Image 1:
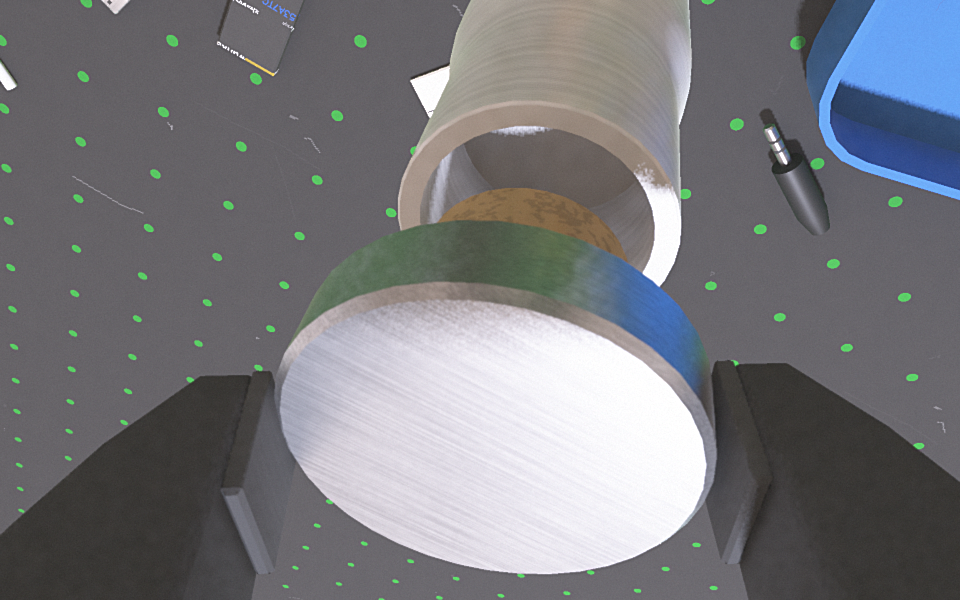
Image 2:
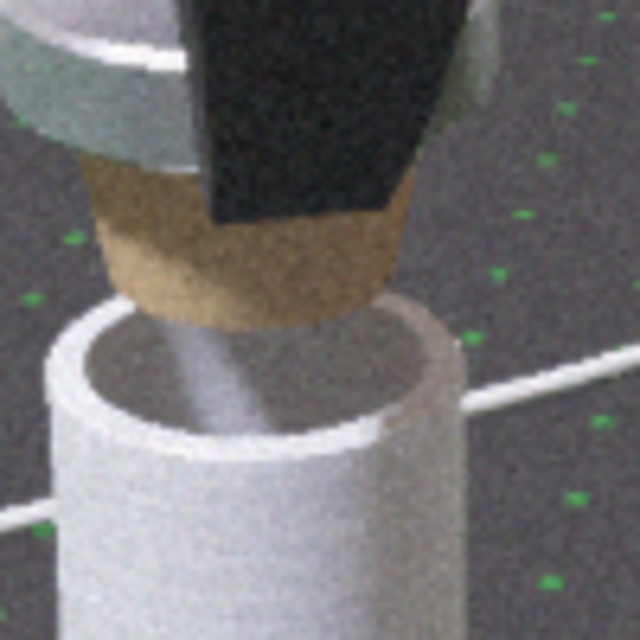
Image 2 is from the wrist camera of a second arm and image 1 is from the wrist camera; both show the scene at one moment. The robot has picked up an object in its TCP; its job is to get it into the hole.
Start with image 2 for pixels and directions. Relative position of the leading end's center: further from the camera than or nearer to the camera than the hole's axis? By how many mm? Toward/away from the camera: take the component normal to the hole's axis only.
0 mm
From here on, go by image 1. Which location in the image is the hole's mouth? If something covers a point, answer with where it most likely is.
[534, 232]
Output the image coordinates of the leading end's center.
[524, 275]
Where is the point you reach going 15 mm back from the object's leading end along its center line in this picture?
[506, 361]
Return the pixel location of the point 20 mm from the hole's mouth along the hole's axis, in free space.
[512, 335]
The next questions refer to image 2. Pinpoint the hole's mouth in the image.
[254, 357]
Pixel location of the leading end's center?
[252, 266]
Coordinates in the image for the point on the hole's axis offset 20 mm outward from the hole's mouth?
[249, 154]
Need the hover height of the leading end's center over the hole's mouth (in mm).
9 mm
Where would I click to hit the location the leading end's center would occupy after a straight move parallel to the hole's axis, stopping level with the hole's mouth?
[254, 357]
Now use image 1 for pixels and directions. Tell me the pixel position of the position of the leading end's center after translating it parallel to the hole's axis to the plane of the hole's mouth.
[533, 232]
